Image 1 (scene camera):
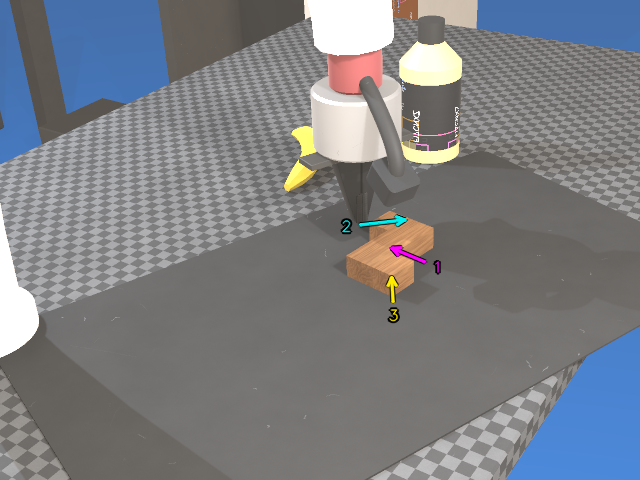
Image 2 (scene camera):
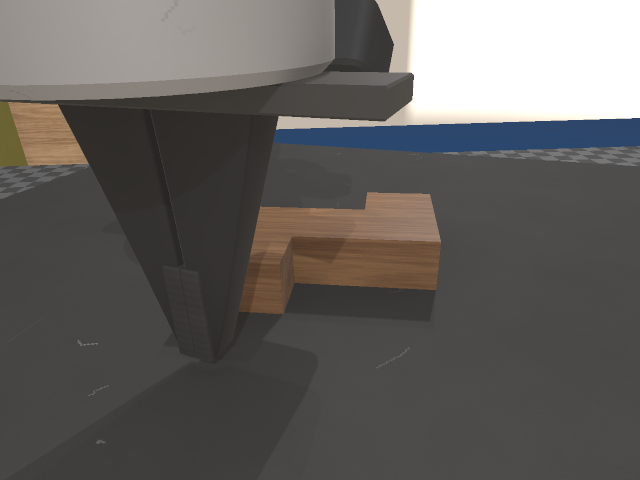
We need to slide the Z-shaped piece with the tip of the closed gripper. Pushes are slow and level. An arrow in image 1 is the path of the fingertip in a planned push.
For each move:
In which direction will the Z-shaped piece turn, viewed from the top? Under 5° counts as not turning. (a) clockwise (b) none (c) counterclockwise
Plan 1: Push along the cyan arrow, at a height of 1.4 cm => a
